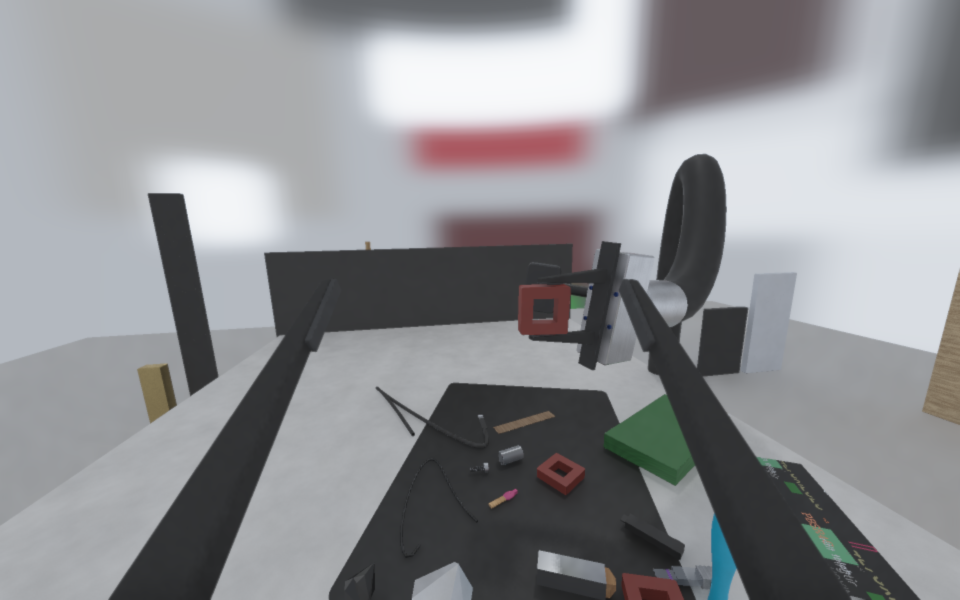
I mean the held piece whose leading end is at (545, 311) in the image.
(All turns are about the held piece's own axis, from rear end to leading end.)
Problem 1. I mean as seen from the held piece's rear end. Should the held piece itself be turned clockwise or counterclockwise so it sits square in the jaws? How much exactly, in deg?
7° counterclockwise
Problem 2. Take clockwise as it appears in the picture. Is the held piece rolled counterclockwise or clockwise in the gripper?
counterclockwise
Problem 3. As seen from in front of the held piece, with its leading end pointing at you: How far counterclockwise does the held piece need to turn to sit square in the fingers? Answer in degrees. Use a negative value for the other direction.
-7
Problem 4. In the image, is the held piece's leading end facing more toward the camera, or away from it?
toward
